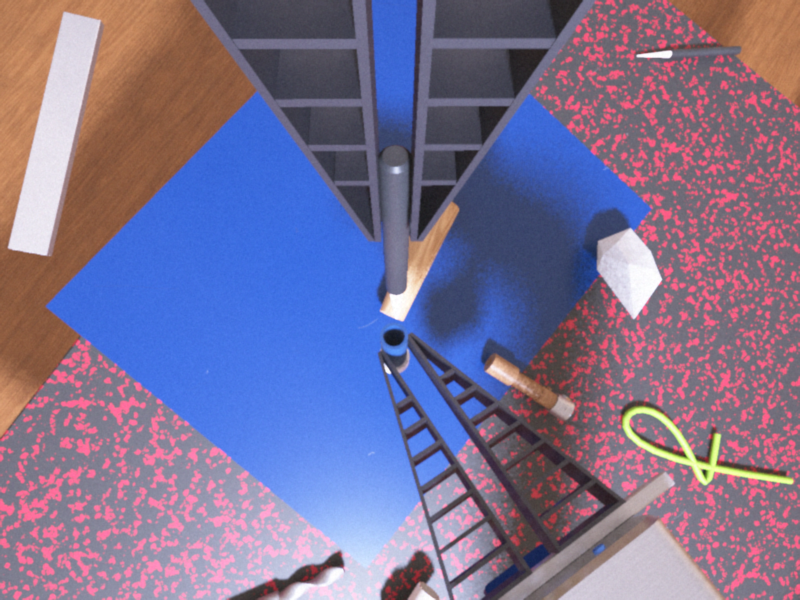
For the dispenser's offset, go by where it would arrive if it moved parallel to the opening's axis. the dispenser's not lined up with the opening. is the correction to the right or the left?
to the left
